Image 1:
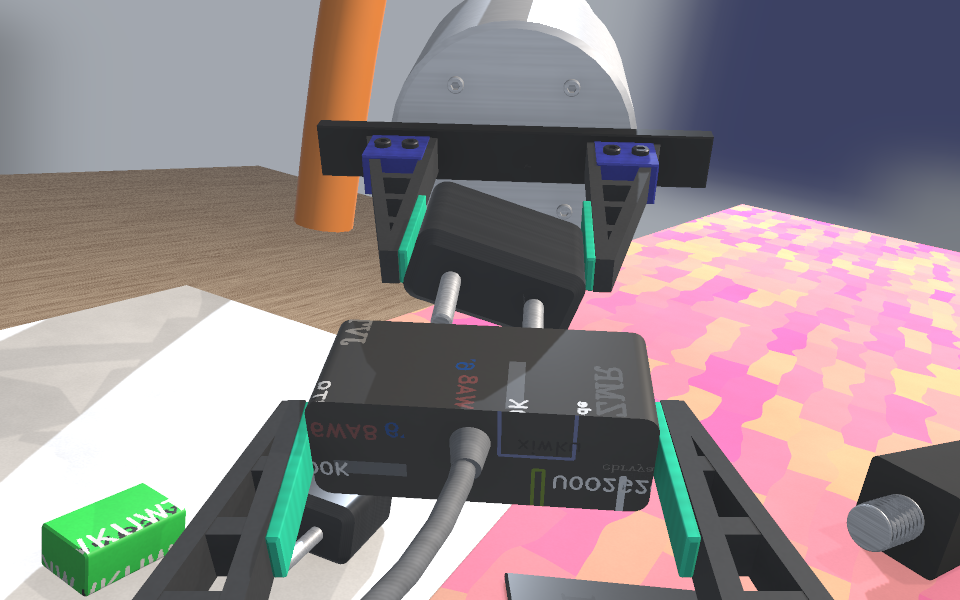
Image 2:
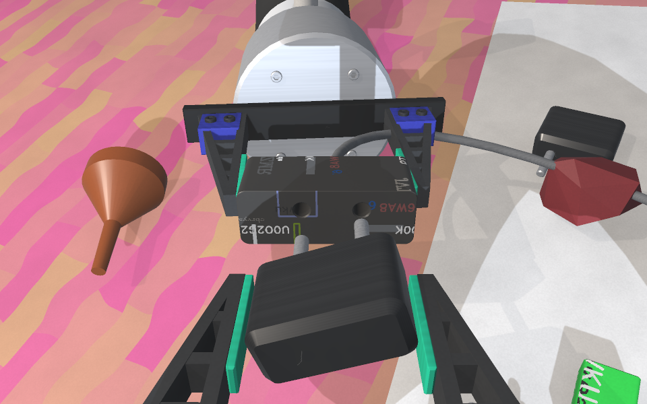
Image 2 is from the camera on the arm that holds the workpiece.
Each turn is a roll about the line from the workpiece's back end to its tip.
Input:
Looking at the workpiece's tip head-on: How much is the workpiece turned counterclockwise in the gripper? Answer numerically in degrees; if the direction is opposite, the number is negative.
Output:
-18.5
